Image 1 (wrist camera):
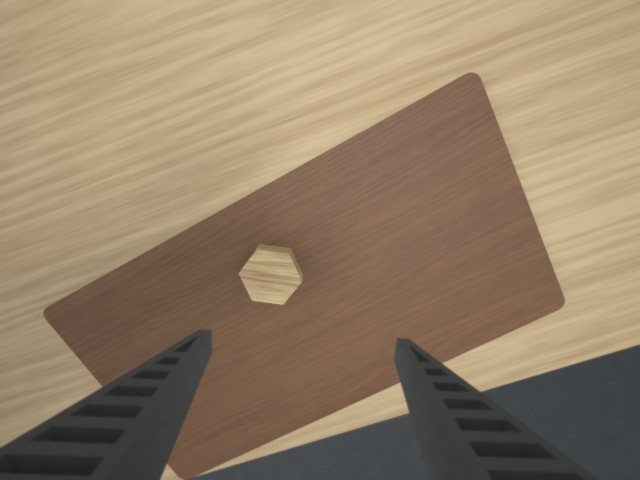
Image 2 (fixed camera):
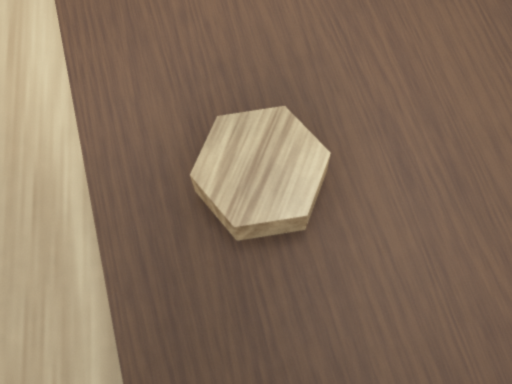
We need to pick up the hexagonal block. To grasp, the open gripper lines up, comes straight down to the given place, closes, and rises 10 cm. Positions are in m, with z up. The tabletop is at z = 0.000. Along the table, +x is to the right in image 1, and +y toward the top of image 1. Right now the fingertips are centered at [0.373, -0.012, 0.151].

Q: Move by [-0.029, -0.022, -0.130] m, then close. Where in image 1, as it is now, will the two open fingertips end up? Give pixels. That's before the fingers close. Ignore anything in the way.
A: [223, 276] and [320, 281]

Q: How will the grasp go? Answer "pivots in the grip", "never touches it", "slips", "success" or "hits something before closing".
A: never touches it
